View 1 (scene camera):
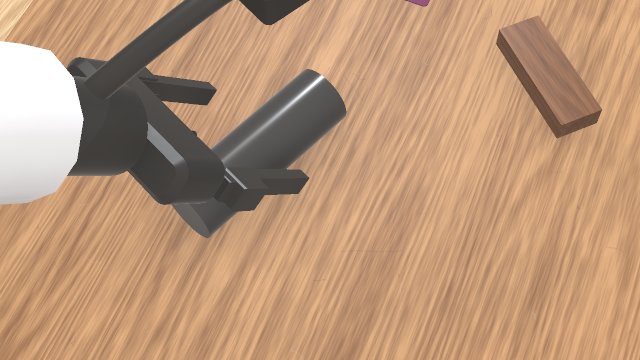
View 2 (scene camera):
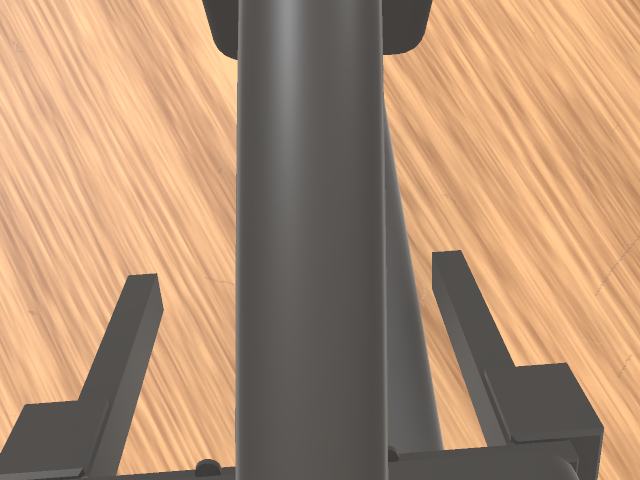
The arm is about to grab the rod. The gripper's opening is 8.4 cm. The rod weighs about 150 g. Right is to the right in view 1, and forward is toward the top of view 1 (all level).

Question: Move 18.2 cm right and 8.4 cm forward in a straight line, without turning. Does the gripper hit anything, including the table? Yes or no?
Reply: Yes
